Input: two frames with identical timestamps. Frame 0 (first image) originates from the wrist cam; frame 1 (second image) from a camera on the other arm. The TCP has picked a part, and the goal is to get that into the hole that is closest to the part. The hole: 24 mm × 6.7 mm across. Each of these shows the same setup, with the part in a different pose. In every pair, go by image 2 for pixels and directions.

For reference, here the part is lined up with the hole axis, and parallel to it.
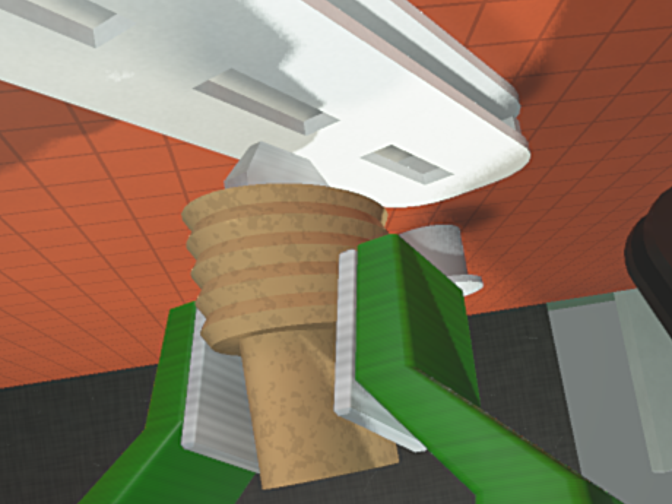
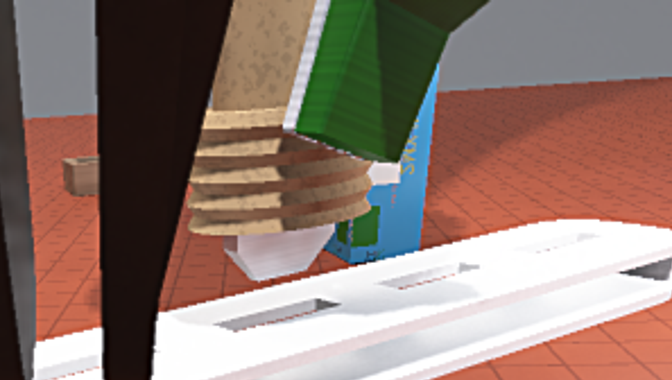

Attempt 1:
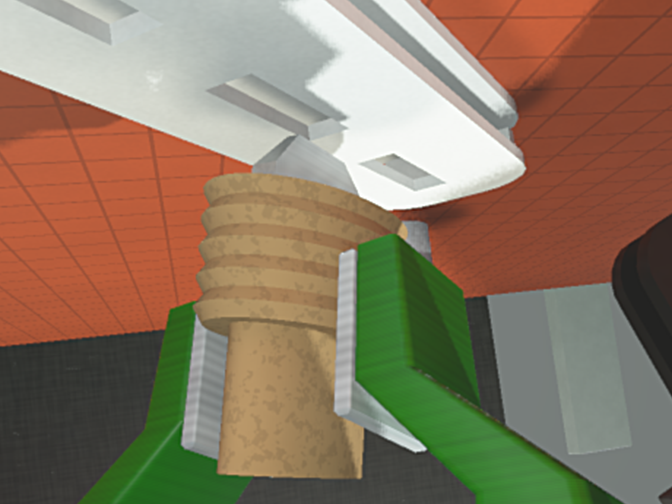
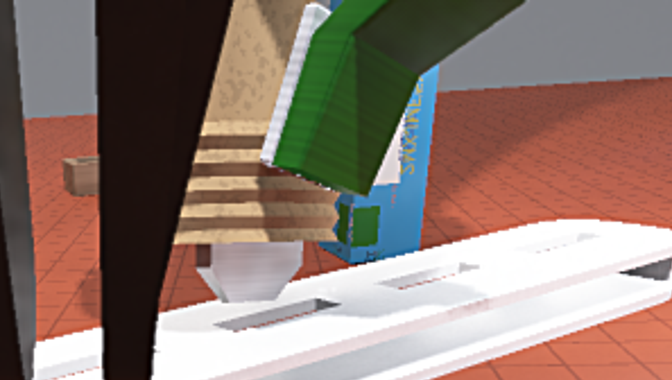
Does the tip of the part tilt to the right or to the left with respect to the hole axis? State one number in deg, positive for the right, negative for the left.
-1

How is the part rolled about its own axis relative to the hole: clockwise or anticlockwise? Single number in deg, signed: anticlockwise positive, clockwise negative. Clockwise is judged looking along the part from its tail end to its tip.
+5

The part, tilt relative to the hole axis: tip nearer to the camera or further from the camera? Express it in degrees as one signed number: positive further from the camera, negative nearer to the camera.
-12

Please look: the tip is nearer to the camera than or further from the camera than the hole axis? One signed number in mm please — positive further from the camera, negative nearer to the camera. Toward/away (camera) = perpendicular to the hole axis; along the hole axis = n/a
-4.7

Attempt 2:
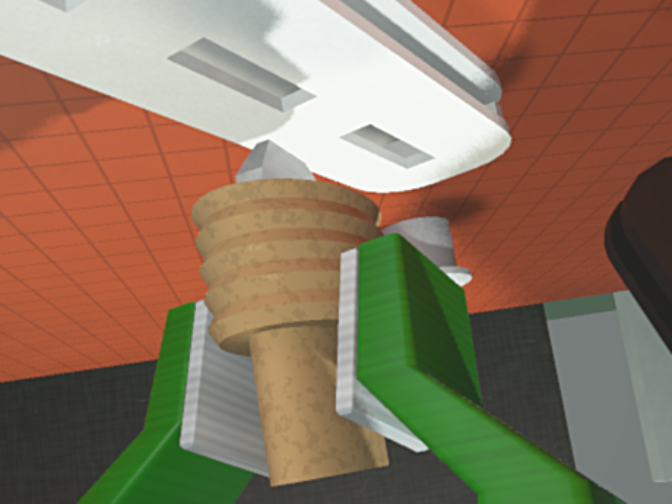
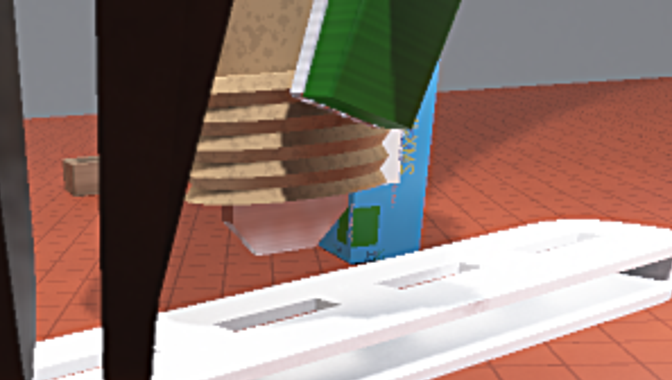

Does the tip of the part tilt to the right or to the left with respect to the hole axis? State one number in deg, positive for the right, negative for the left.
0

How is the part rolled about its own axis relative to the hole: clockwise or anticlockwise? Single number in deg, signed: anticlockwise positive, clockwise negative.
-11

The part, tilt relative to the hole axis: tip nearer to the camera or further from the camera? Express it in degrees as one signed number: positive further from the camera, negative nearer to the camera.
0

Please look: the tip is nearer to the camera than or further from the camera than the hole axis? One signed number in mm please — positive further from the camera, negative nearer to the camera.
-2.9

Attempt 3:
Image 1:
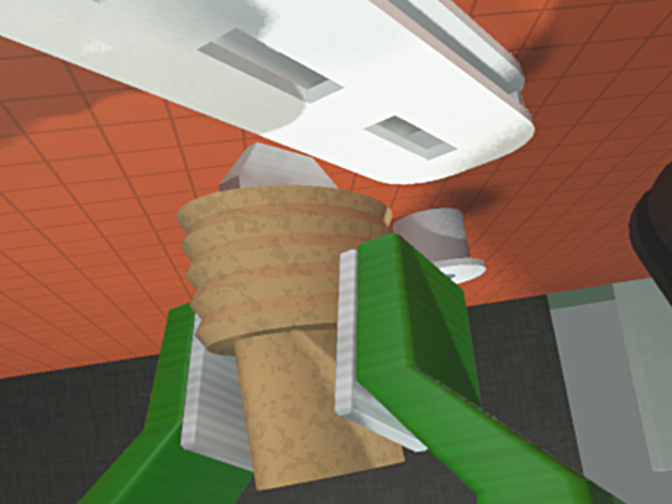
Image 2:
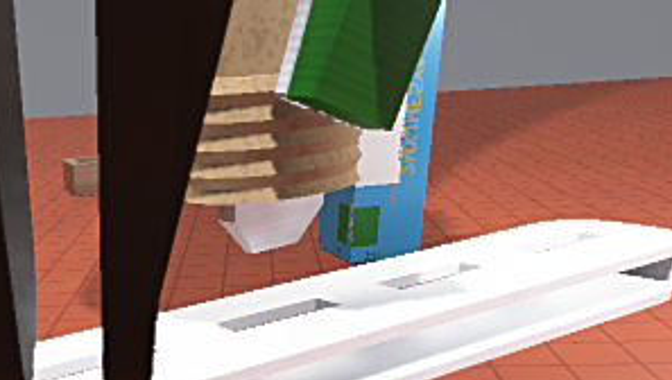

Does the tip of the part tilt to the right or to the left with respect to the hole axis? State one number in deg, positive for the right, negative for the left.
0

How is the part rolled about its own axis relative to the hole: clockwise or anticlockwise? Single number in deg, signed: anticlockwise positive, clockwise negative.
+6

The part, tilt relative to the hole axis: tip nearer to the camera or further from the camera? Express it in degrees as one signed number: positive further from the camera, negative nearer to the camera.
0

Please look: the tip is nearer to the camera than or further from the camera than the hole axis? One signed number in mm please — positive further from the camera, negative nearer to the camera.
+1.3

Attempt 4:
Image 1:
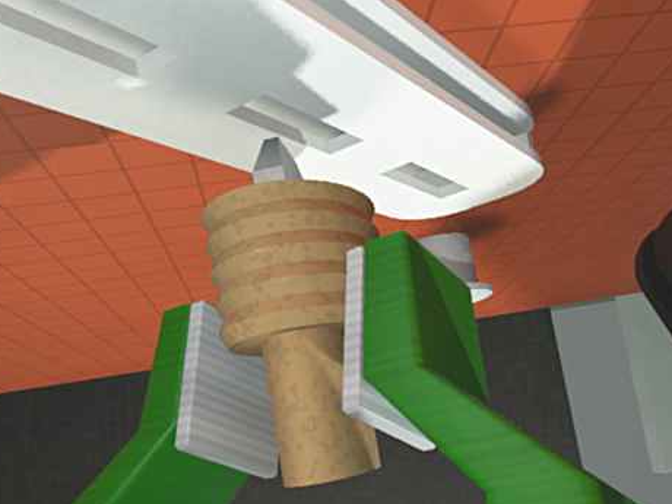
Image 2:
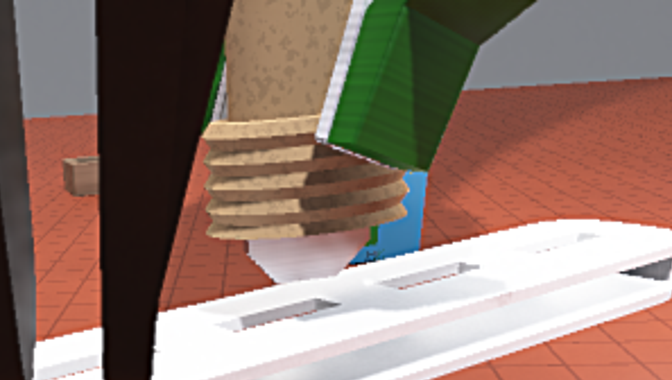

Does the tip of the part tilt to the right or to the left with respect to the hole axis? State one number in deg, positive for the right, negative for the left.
+2

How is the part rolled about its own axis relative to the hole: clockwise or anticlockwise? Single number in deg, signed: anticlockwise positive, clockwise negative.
-25

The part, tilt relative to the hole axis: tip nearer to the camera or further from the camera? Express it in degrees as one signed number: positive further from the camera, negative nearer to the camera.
0

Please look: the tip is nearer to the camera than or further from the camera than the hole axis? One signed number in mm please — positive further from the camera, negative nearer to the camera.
+3.9
